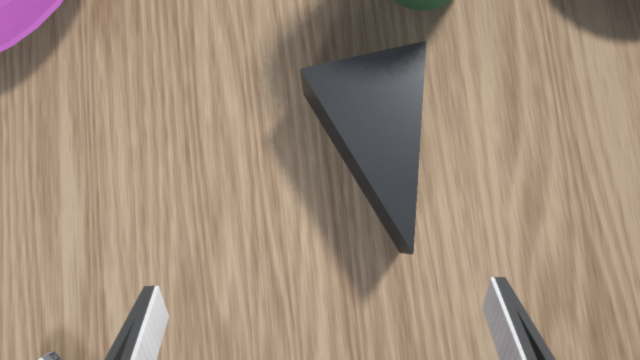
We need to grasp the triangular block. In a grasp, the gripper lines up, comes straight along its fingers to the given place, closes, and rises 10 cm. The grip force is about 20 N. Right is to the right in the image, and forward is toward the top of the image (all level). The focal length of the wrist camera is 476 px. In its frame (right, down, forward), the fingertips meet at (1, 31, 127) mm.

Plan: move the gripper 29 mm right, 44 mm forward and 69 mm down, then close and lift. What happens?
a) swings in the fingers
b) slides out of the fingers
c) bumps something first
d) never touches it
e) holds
d

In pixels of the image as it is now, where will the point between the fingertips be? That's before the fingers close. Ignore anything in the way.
(392, 173)

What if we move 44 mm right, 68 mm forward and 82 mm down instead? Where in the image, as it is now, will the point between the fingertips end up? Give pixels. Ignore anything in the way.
(420, 124)

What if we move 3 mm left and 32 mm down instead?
(316, 286)

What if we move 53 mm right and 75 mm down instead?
(449, 277)

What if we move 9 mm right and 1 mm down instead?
(356, 296)
